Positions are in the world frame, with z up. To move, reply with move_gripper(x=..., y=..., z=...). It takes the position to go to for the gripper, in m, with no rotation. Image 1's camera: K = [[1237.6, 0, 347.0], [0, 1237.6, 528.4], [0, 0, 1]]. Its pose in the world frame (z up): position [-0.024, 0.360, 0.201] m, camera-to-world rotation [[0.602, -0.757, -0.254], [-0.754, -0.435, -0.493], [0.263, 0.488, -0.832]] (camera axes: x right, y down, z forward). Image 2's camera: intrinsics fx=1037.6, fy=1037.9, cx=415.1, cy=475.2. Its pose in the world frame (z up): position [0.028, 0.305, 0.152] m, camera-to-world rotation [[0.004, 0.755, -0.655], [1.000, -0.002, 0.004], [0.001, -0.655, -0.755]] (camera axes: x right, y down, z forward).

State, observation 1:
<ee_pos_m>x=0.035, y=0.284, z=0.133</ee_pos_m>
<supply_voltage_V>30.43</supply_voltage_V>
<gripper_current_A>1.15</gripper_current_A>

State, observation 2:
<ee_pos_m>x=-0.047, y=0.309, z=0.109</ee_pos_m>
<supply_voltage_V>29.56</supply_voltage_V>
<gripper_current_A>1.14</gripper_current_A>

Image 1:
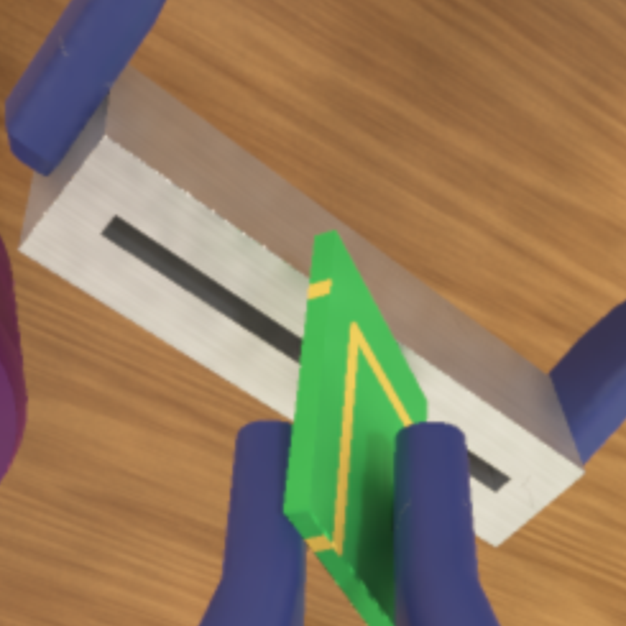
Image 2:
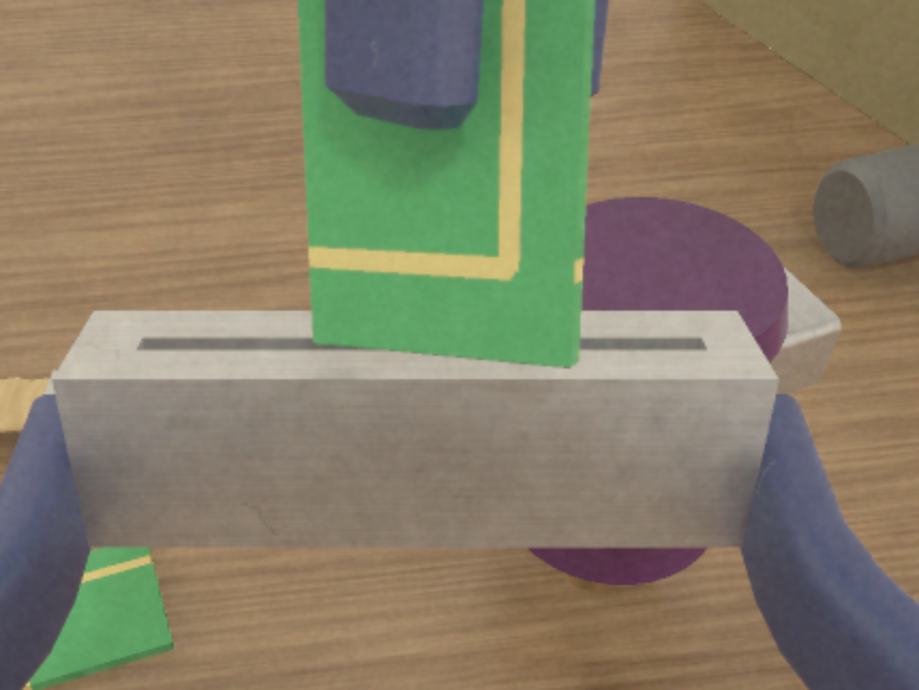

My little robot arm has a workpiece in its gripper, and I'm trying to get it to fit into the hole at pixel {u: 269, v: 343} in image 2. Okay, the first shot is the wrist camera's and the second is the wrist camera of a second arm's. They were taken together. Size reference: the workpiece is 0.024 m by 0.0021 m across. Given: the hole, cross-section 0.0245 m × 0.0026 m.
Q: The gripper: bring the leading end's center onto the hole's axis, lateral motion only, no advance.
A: move_gripper(x=-0.055, y=0.293, z=0.107)
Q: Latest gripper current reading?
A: 1.14 A
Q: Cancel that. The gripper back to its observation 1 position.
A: move_gripper(x=0.035, y=0.284, z=0.133)
